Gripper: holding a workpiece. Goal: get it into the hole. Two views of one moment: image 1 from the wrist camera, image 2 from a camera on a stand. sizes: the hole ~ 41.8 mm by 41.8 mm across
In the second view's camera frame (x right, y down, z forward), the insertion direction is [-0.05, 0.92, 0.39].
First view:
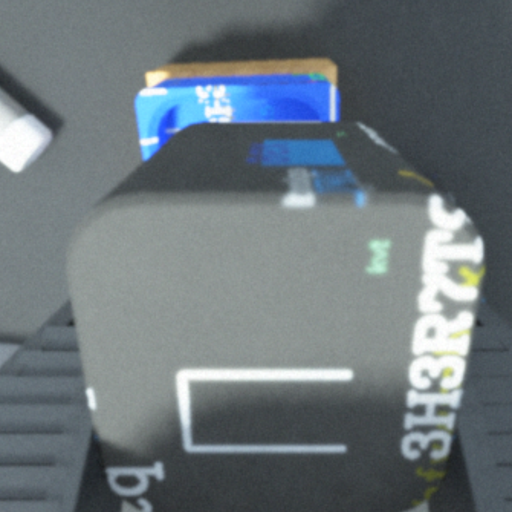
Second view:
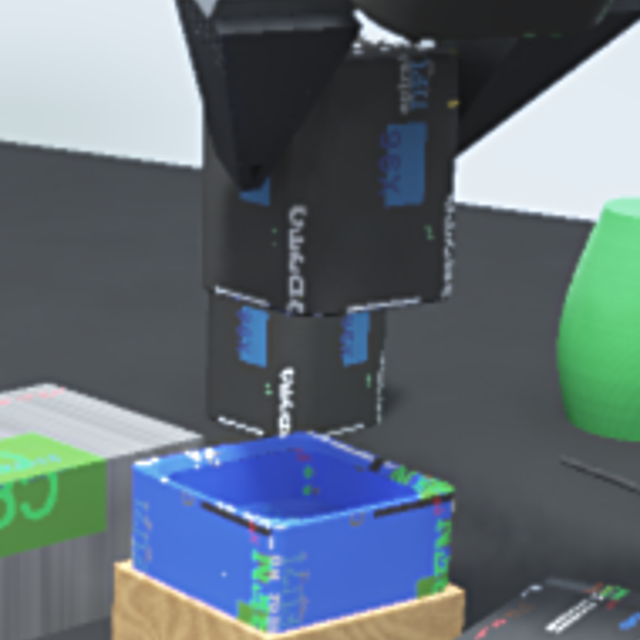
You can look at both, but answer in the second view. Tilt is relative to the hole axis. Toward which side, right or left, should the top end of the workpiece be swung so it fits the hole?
right

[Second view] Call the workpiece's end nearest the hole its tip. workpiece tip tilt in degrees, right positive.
2

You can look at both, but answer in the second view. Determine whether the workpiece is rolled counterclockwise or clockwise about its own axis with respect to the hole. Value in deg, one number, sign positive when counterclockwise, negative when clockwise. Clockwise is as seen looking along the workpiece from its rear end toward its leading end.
-2

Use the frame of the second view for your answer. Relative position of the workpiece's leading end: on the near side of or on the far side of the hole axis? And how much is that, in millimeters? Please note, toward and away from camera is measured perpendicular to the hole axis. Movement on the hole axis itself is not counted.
far side, 7.3 mm

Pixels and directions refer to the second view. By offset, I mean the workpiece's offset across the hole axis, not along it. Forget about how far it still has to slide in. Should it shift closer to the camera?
Yes

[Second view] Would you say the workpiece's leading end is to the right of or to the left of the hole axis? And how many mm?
right, 4.9 mm

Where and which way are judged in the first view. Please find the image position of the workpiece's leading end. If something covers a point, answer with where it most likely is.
[275, 229]

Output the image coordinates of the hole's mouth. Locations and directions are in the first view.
[242, 185]

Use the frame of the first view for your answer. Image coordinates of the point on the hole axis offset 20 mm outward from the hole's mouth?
[237, 212]

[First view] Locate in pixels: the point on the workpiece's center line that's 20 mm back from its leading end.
[275, 273]

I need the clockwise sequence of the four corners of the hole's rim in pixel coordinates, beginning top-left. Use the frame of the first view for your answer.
[150, 104], [324, 98], [323, 256], [172, 261]

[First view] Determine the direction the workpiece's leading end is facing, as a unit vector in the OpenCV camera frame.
[0.00, -0.40, 0.92]

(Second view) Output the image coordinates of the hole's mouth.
[293, 477]

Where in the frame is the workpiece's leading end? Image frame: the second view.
[325, 292]

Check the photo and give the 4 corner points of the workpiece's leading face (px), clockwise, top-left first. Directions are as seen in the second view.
[191, 286], [342, 267], [461, 298], [307, 320]

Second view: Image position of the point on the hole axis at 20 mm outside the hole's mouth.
[297, 382]

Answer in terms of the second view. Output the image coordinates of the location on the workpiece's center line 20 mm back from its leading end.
[327, 192]

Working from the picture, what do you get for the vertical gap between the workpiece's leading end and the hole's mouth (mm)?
36.9 mm

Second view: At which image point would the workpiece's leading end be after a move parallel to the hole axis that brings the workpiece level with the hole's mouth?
[317, 467]

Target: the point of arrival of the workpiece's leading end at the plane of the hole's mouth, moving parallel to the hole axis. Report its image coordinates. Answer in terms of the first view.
[275, 175]
